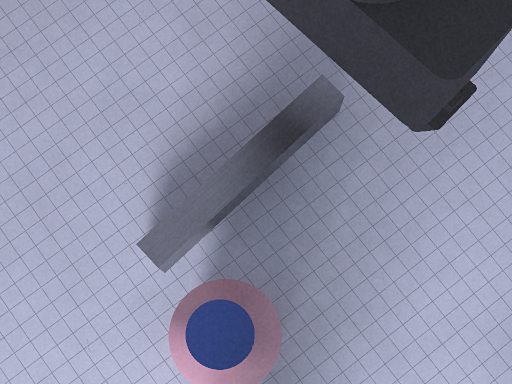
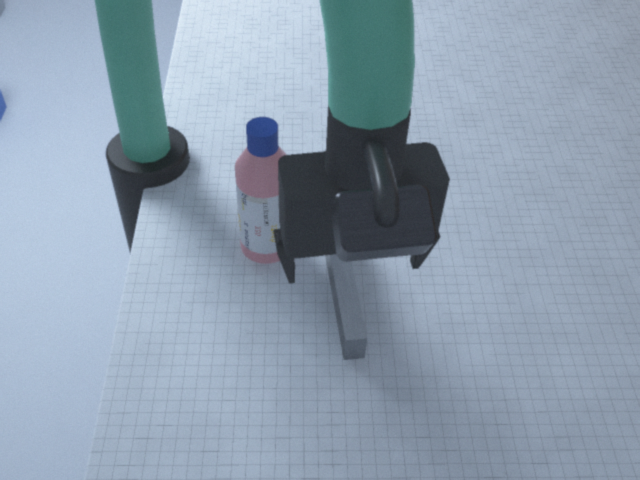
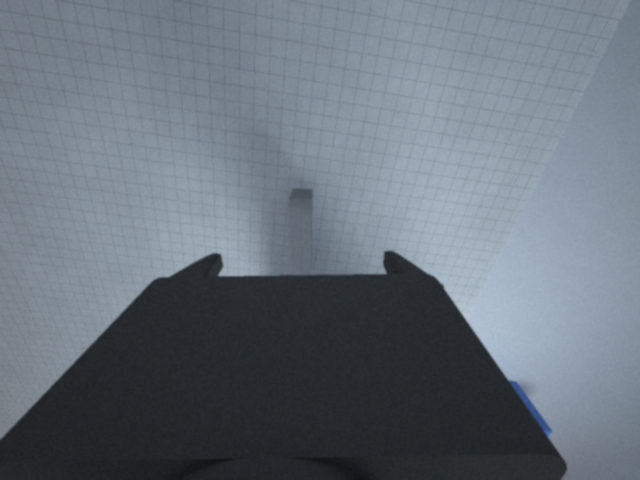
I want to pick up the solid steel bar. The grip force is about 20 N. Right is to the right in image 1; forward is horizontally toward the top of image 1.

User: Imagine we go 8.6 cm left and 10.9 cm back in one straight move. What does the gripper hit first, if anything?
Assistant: The bottle
